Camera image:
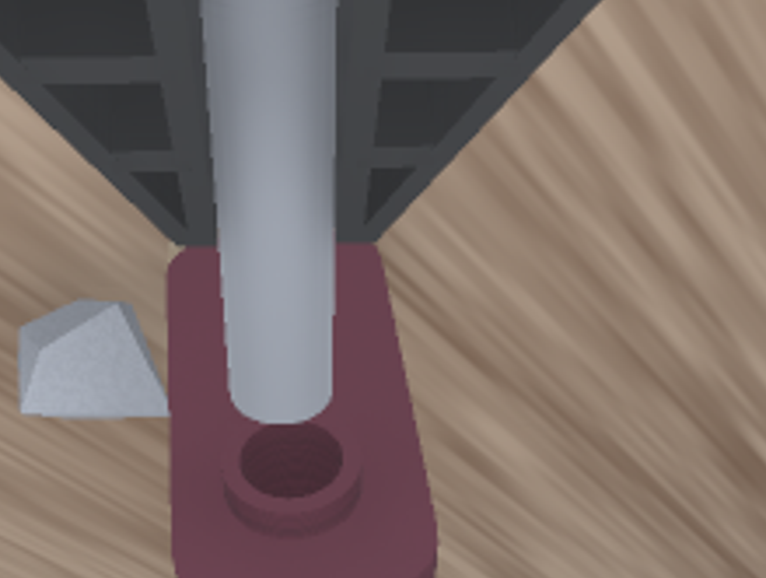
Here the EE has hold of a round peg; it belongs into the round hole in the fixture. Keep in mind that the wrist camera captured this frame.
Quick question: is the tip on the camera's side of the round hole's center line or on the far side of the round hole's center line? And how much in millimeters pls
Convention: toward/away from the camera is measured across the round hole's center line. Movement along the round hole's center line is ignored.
0.6 mm to the camera's side

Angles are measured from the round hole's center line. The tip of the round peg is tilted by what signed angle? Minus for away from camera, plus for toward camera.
+3°
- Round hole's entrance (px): [291, 458]
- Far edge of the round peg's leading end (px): [278, 355]
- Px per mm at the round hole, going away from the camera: 6.0
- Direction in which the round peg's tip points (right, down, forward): [-0.01, 0.68, 0.73]

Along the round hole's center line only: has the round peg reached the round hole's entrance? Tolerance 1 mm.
No
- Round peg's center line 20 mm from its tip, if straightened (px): [270, 249]
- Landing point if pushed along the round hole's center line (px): [287, 462]
